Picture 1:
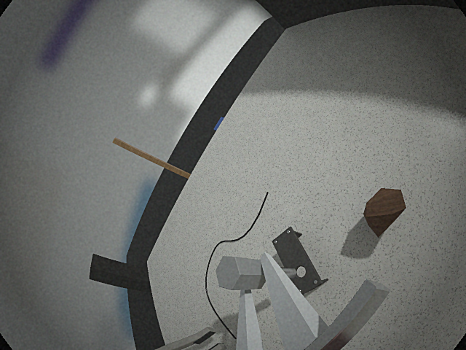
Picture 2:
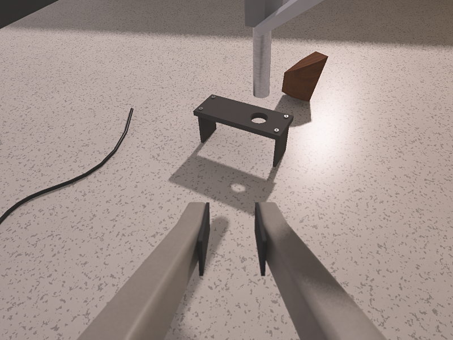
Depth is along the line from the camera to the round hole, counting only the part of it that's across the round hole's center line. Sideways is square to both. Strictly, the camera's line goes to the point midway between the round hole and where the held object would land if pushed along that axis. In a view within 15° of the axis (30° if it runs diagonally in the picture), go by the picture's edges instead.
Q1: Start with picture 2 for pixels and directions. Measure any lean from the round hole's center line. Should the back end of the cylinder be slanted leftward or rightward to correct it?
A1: It should be slanted rightward.
